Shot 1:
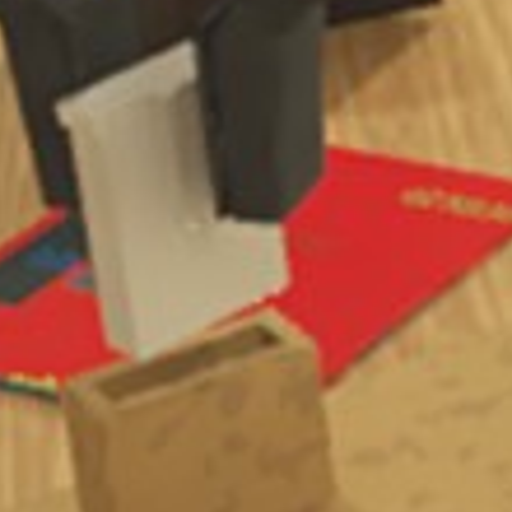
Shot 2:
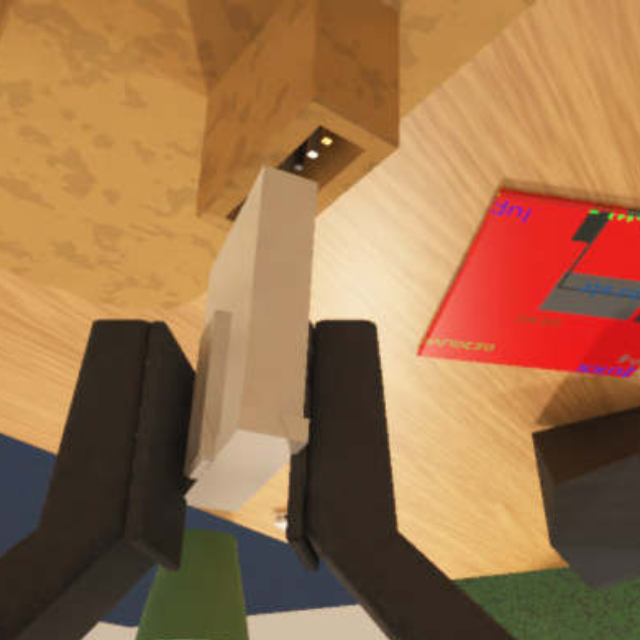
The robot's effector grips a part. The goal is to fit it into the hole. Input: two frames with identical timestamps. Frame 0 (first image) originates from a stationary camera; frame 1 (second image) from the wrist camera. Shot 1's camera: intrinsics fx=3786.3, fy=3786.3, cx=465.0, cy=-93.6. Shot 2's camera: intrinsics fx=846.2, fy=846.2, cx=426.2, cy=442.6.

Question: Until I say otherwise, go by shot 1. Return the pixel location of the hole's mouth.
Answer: (187, 362)

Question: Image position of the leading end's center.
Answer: (199, 316)

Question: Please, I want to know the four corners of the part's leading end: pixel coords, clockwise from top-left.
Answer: (108, 348), (255, 270), (288, 286), (141, 364)

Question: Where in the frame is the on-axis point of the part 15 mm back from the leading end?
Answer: (177, 176)

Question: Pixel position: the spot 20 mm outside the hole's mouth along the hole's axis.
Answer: (158, 174)

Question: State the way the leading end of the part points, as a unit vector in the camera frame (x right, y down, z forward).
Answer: [0.11, 0.91, 0.40]

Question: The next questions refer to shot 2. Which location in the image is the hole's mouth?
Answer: (291, 186)

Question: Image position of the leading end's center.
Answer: (260, 227)

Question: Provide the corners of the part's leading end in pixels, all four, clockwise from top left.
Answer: (264, 162), (317, 180), (257, 280), (210, 267)

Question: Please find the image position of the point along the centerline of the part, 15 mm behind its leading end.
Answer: (247, 363)

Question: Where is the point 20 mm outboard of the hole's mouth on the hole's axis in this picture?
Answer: (281, 364)

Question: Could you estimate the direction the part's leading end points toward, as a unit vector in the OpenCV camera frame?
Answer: [0.00, -0.92, 0.39]

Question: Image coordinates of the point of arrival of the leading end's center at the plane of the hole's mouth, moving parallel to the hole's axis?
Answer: (263, 179)

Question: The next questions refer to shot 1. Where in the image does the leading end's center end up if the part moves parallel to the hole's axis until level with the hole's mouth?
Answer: (207, 370)

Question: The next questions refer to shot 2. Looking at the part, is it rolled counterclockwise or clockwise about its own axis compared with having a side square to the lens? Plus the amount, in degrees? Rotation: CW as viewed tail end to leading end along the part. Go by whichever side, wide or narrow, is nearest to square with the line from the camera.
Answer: 14 deg clockwise

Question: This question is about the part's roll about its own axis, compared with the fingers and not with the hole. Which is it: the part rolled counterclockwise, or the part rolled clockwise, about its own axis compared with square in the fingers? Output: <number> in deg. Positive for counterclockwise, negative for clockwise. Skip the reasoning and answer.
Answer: -28

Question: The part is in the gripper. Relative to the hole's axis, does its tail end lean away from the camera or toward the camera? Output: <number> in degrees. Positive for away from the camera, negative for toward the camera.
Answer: -2

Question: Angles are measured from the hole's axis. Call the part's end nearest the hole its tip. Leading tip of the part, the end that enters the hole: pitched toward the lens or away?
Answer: Away

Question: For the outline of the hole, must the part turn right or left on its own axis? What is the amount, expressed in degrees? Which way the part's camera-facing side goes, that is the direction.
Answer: 13 deg right

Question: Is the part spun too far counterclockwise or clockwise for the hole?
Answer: Counterclockwise

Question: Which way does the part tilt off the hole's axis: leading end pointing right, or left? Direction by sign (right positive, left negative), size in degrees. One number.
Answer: 1

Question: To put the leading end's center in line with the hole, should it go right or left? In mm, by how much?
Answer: 2.8 mm right

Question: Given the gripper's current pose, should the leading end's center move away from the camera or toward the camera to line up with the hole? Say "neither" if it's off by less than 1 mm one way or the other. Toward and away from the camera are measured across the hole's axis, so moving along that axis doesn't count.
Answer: neither

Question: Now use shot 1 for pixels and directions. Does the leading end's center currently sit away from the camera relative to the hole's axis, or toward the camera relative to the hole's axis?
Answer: Toward
